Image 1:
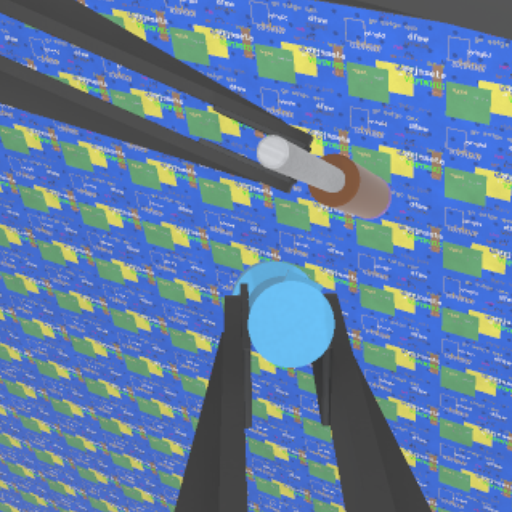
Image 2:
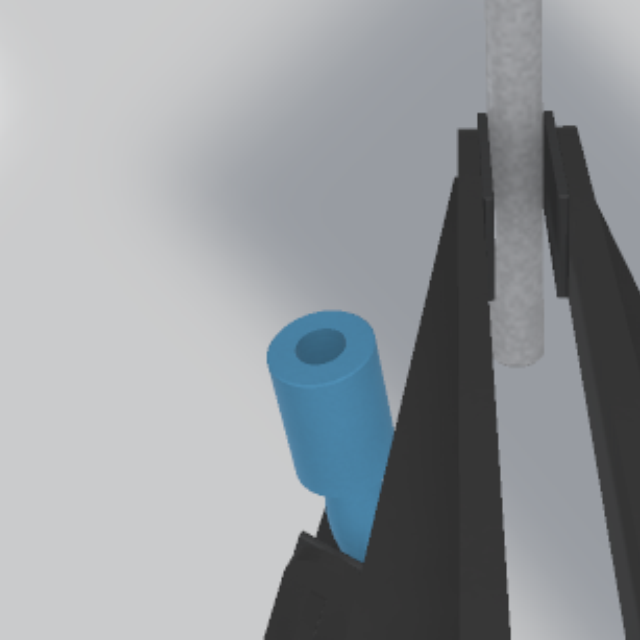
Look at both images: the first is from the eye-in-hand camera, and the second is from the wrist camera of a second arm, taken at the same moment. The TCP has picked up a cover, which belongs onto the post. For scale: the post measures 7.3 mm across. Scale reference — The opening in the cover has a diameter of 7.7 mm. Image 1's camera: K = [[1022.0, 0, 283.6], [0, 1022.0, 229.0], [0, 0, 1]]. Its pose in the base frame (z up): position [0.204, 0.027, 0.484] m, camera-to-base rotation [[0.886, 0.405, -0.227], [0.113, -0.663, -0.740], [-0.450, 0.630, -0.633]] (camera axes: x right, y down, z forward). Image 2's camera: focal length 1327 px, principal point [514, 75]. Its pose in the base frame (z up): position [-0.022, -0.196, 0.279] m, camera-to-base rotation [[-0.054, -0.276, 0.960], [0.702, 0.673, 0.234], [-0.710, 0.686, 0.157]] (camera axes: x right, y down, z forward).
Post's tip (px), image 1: [272, 151]
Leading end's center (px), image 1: [270, 299]
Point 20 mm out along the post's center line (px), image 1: [247, 140]
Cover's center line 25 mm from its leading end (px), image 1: [275, 305]
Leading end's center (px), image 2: [320, 346]
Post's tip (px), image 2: [517, 356]
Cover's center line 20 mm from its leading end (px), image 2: [342, 441]
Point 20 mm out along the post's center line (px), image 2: [518, 483]
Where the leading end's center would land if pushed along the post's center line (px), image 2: [319, 318]
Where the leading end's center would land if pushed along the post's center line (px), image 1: [275, 298]
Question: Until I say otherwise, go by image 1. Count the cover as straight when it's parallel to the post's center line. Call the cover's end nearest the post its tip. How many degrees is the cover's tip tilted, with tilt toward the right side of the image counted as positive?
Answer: -16°
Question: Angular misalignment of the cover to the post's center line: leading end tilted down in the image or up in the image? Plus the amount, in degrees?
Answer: 1 degree up
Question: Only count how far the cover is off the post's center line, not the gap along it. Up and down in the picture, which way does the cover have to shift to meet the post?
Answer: Up
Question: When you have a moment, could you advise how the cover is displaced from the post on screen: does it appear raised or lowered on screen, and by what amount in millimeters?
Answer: Lowered, 32 mm
